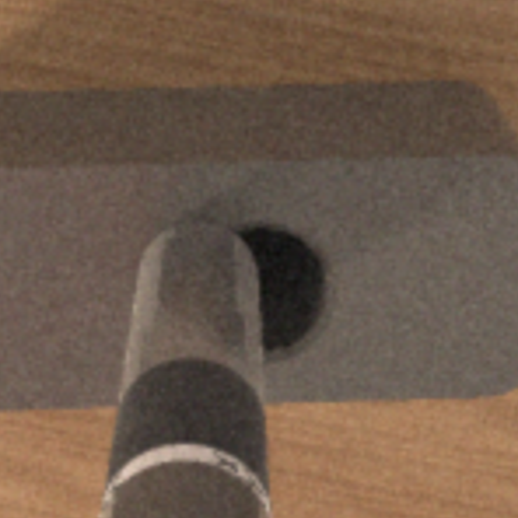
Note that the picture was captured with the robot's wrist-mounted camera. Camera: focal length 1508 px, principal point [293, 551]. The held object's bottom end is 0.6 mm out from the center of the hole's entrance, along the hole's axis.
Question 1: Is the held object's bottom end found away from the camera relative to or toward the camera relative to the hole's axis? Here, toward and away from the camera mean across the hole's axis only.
toward
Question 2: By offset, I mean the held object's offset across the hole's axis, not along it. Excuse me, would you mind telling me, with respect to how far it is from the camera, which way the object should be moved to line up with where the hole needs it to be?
Farther from the camera
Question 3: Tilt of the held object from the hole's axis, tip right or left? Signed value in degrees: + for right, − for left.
-1
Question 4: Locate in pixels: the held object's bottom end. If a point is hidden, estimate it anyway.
[198, 278]
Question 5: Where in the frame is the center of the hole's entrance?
[262, 294]
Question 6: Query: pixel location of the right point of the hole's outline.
[327, 297]
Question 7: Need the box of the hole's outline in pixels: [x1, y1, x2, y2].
[197, 231, 326, 354]
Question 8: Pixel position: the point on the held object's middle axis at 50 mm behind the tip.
[191, 412]
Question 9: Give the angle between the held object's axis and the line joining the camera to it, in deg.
19°
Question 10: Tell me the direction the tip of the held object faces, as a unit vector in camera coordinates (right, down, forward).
[-0.04, -0.49, 0.87]
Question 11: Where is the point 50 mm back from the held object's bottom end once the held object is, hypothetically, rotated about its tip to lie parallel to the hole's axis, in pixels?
[185, 411]
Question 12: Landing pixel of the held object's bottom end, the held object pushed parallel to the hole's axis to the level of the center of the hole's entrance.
[198, 276]
